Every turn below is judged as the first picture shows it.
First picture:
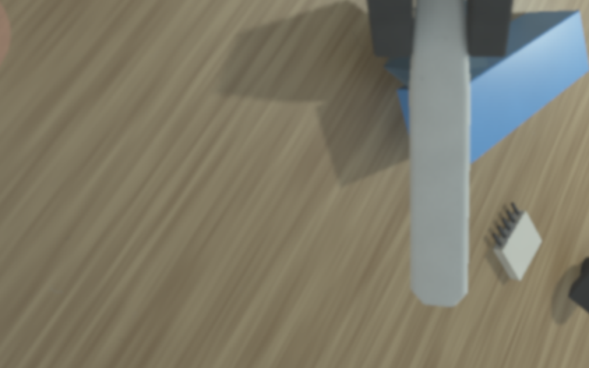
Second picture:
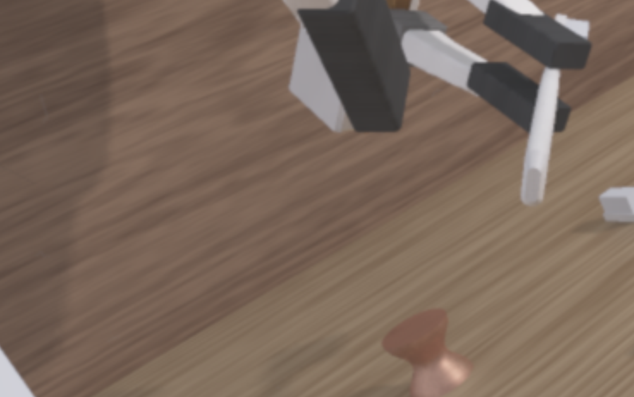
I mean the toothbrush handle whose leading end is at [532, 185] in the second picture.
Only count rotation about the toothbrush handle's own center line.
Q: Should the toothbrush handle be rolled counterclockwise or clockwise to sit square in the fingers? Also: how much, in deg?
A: Counterclockwise, 10 deg

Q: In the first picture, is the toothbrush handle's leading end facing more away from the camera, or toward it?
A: Away

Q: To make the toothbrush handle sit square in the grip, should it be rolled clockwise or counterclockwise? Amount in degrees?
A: Counterclockwise, 10 deg
